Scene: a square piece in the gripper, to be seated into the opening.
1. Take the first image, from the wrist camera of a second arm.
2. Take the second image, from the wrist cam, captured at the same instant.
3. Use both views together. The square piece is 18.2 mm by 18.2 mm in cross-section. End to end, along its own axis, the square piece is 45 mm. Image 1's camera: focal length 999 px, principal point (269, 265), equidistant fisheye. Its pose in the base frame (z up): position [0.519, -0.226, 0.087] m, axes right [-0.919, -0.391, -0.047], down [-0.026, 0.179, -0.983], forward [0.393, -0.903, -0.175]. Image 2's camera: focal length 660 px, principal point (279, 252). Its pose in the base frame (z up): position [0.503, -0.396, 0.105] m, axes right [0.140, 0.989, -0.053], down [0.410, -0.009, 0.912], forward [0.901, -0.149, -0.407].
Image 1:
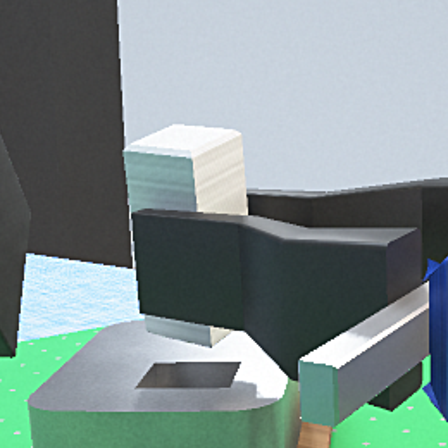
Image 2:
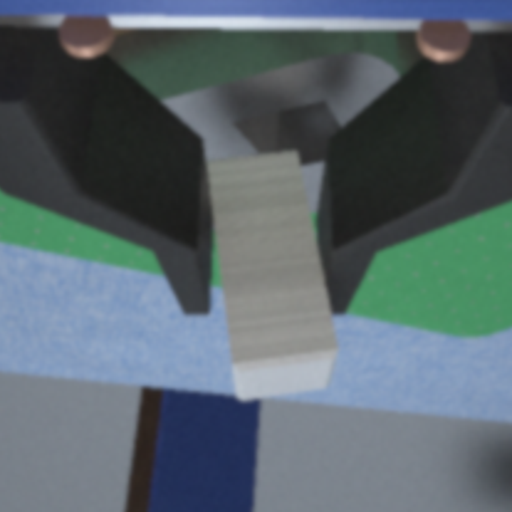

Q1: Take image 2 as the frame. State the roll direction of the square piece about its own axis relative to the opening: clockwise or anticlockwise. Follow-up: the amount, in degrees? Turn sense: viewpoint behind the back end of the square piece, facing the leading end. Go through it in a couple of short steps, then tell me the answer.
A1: Across its leading end, its midline runs from (214, 182) to (289, 174)
Matched to the opening, that would run from (219, 191) to (285, 164)
So it's rolled about 27° clockwise
So: 27° clockwise
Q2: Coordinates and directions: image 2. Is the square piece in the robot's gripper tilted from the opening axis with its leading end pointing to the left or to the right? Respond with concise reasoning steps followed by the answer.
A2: Leading end at (252, 178)
30 mm back along its center line: (273, 305)
If it were straight, that would be at (241, 312)
The difference has a component of 31.3 px to the right
At about 5.21 px/mm, that's 31.3 / 5.21 = 6.0 mm
Its back end leans asin(6.0 / 30) = 12° that way, so its leading end points to the left
So: left
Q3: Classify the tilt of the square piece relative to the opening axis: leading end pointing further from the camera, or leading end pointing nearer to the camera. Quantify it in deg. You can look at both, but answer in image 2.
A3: 6° further
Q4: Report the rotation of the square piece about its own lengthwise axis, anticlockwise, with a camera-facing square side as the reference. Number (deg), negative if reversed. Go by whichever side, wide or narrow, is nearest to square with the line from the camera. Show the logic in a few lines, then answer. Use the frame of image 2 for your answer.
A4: Across its leading end, its midline runs from (214, 182) to (289, 174)
Square to the camera, that would run from (215, 184) to (289, 172)
So it's rolled about 4° clockwise
So: -4
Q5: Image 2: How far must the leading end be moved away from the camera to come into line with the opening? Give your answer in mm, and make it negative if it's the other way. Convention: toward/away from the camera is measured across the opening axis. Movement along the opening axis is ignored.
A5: -2.9
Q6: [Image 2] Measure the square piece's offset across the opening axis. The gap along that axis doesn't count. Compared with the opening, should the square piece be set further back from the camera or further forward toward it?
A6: Further forward
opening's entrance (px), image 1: (190, 374)
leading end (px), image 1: (202, 326)
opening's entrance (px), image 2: (297, 139)
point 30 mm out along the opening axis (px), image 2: (291, 268)
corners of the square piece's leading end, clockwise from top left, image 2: (212, 159), (290, 150), (288, 195), (217, 203)
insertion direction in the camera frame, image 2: [0.05, -0.91, 0.41]
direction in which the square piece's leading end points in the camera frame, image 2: [-0.15, -0.86, 0.49]
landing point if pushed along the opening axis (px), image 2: (255, 143)
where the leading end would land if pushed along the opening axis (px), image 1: (204, 363)
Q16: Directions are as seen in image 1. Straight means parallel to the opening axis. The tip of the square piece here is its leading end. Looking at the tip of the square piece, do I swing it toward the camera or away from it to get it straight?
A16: Toward
